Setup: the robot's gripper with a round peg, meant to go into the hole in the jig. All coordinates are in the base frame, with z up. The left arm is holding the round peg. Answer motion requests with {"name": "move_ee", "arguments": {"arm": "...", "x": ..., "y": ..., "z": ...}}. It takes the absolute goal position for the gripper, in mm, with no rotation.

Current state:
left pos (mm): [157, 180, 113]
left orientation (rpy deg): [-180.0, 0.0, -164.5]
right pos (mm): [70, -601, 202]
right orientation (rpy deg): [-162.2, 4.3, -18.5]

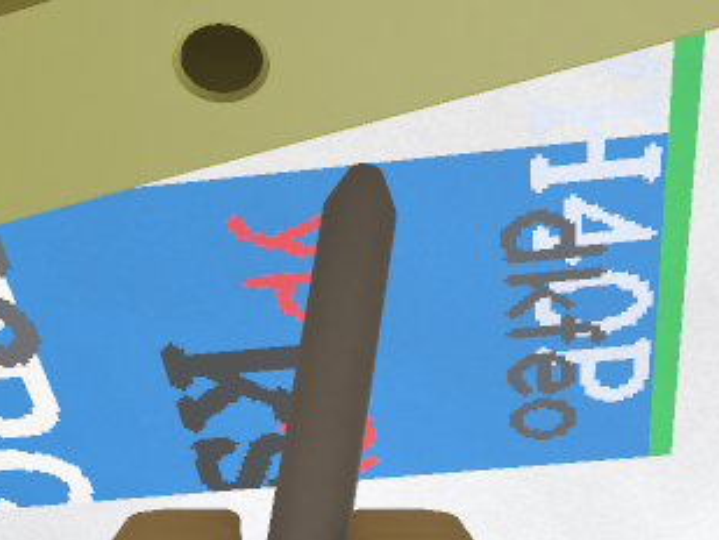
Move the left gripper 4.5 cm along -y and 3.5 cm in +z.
{"name": "move_ee", "arguments": {"arm": "left", "x": 157, "y": 135, "z": 148}}
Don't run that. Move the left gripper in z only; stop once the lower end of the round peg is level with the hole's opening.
{"name": "move_ee", "arguments": {"arm": "left", "x": 157, "y": 180, "z": 111}}
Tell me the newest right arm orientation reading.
[-162.2, 4.3, -18.5]
